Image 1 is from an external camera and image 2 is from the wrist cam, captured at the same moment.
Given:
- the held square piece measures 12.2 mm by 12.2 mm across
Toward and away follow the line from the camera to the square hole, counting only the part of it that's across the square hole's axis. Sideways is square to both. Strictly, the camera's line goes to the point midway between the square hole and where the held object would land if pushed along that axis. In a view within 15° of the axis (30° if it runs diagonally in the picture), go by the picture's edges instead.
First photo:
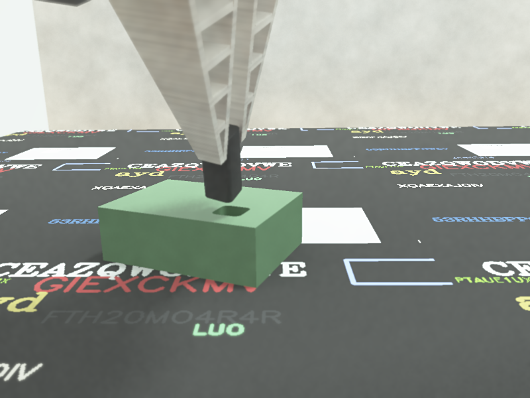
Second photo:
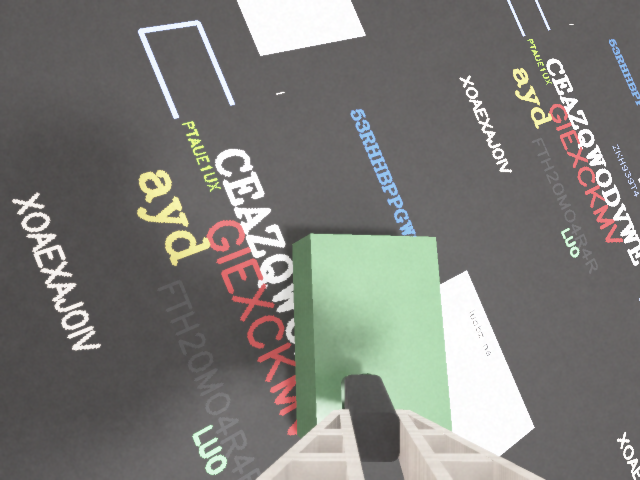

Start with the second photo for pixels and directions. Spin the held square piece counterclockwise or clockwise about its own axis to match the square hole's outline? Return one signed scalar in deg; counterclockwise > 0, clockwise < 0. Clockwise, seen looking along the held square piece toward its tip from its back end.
1
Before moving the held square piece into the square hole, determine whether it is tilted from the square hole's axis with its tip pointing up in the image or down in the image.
Up
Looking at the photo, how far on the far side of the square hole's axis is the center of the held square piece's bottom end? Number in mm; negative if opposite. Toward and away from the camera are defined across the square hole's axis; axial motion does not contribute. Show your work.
The second photo: tip at (363, 393), square hole at (358, 393)
The first photo: tip at (223, 191), square hole at (231, 210)
Let g be the gap along the axis, d the offset away from the second photo's camera, and s the offset downward in the second photo
s ≈ -0.7 mm
In the second photo it looks 1.3 mm out along the axis: 0.46 g + 0.89 d = 1.3
In the first photo it looks 7.7 mm out along the axis: 0.96 g + 0.17 d - 0.24 s = 7.7
Solving: g = 8.4 mm, d = -2.9 mm
Answer: -2.9
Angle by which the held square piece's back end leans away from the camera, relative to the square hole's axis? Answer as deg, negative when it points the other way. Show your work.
Tip at (363, 393)
20 mm back along its center line: (371, 422)
If it were straight, that would be at (395, 408)
The difference has a component of 15.2 px toward the camera
At about 3.32 px/mm, that's 15.2 / 3.32 = 4.6 mm
Its back end leans asin(4.6 / 20) = 13° that way, so its tip points away from the camera
Answer: -13
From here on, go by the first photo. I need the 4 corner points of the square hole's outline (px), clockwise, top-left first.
(209, 213), (224, 204), (252, 208), (238, 217)
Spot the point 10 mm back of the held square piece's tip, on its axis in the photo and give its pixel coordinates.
(222, 171)
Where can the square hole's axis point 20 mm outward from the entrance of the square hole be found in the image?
(229, 162)
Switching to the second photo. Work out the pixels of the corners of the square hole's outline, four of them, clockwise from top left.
(340, 376), (374, 372), (376, 411), (342, 416)
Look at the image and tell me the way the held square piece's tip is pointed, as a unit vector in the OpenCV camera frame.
[0.01, 0.01, 1.00]
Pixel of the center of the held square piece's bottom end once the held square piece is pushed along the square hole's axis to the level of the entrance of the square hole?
(352, 388)
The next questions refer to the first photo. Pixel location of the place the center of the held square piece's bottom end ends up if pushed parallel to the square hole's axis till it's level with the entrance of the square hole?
(224, 211)
